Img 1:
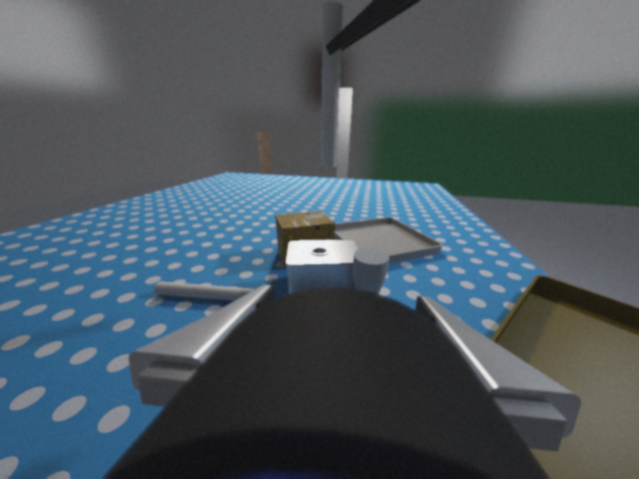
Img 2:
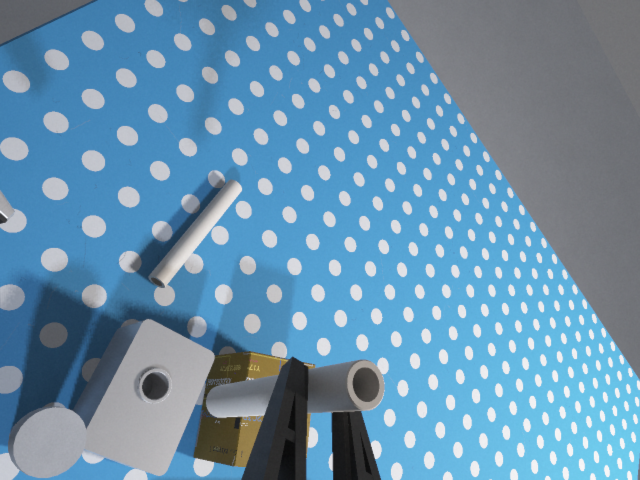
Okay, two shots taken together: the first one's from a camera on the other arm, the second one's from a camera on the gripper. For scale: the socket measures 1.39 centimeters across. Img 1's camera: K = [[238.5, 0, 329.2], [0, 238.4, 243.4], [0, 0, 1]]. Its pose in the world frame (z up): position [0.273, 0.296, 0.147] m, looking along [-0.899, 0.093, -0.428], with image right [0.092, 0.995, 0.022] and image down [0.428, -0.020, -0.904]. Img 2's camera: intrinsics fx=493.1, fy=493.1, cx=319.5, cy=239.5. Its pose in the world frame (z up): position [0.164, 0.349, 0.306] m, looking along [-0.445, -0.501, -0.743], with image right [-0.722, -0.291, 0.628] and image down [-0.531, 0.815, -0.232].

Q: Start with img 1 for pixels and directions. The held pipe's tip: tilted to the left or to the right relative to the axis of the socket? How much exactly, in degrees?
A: 0 deg
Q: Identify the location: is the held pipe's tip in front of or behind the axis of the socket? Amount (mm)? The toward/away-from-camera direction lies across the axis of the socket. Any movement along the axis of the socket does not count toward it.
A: 0.3 mm behind
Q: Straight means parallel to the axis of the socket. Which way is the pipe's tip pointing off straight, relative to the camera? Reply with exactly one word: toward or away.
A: away
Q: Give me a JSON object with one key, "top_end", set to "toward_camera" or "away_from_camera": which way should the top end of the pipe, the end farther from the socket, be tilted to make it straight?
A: {"top_end": "away_from_camera"}
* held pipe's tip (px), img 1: [328, 165]
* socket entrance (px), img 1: [319, 250]
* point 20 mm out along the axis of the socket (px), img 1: [319, 230]
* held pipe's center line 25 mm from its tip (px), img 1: [329, 131]
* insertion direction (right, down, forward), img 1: [-0.02, 0.90, 0.43]
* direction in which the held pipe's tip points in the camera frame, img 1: [-0.03, 0.84, 0.54]
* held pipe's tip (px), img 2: [220, 401]
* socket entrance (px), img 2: [155, 385]
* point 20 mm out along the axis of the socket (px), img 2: [171, 385]
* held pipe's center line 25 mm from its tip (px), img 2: [247, 398]
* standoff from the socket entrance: 77.2 mm
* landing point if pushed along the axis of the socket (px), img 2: [148, 399]
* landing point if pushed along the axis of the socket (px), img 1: [327, 250]
